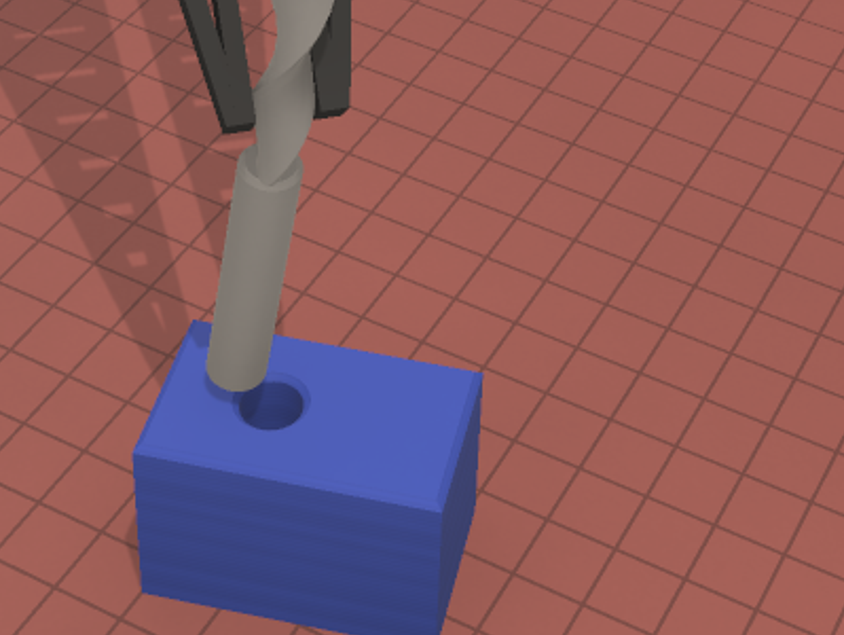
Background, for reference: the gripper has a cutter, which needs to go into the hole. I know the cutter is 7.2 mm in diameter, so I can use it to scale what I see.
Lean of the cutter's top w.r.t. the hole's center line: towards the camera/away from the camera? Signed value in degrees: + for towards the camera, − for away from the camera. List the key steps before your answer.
If it were straight, the cutter would be seen about 44° from end-on
It's seen about 37° from end-on
Its top leans 44 - 37 = 7° towards the camera, so its lower end points away from the camera
So: +7
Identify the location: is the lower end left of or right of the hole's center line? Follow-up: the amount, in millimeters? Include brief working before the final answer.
Lower end at (235, 370), hole at (271, 400)
Gap along the axis ≈ 2.7 mm
Pushed straight in, it lands at (236, 386)
Its miss has a component of 34.6 px left
Scale that way ≈ 8.41 px/mm
Offset = 34.6 / 8.41 = 4.1 mm
So: 4.1 mm left
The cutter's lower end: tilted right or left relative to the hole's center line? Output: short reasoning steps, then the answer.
Lower end at (235, 370)
50 mm back along its center line: (285, 81)
If it were straight, that would be at (226, 42)
The difference has a component of 57.6 px right
At about 9.48 px/mm, that's 57.6 / 9.48 = 6.1 mm
Its top leans asin(6.1 / 50) = 7° that way, so its lower end points left
So: Left
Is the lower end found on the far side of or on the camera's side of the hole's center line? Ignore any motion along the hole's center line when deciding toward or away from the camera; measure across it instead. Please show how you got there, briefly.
Lower end at (235, 370), hole at (271, 400)
Gap along the axis ≈ 2.7 mm
Pushed straight in, it lands at (236, 386)
Its miss has a component of 16.5 px away from the camera
Scale that way ≈ 6.25 px/mm
Offset = 16.5 / 6.25 = 2.6 mm
So: Far side
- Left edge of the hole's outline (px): (238, 402)
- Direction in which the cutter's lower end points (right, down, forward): [-0.19, 0.75, 0.63]
